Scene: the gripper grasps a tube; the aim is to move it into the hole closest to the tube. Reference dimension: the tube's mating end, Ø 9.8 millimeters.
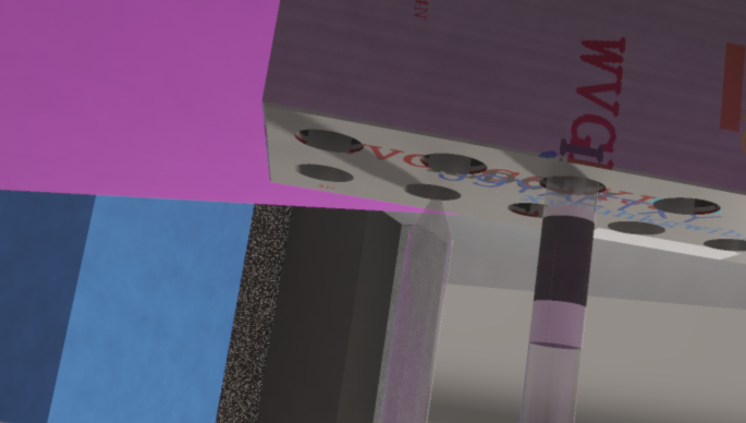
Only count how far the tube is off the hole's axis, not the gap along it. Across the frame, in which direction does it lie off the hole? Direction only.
right
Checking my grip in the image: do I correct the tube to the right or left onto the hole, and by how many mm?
Left, 1.2 mm
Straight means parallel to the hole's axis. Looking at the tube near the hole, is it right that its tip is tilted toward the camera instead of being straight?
No
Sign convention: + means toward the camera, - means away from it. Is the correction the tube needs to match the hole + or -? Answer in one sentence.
The correction is +.
